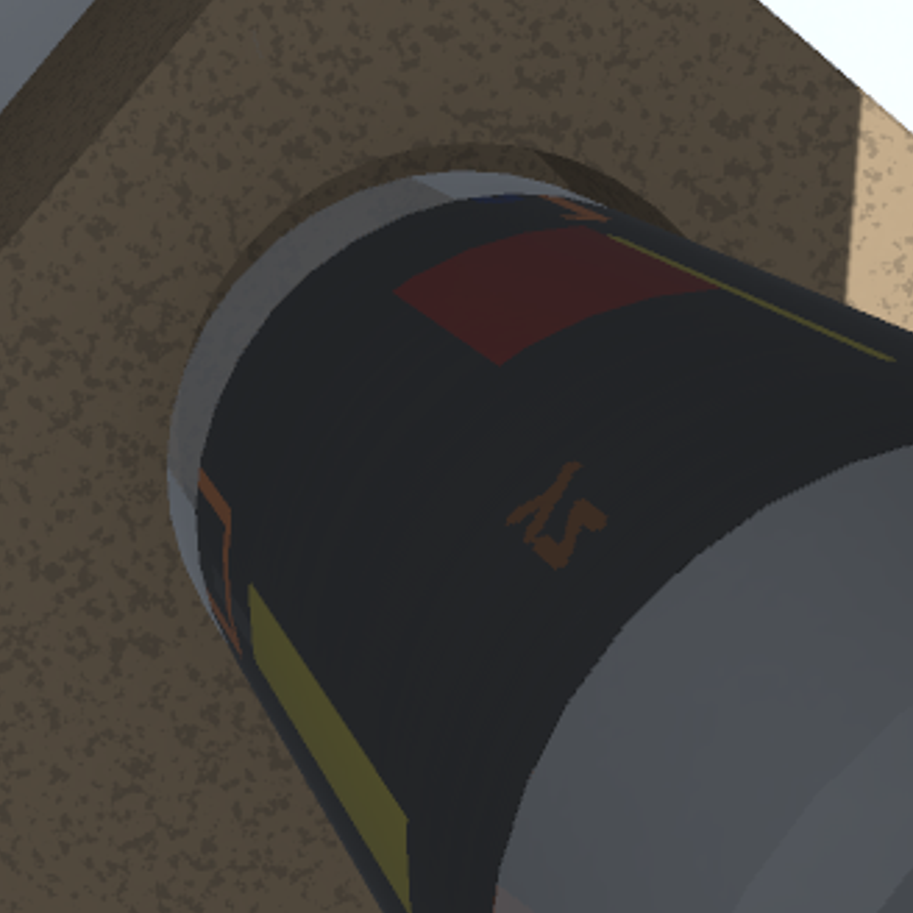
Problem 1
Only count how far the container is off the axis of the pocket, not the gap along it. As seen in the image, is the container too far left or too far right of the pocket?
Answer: Too far left

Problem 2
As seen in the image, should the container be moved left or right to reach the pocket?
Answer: Right

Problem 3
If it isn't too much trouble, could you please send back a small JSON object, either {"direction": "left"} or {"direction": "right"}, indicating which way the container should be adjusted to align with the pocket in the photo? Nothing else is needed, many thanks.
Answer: {"direction": "right"}

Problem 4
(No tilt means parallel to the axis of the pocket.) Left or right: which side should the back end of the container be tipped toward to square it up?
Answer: Left

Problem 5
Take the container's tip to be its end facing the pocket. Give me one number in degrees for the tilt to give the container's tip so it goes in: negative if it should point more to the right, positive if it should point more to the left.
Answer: -5°
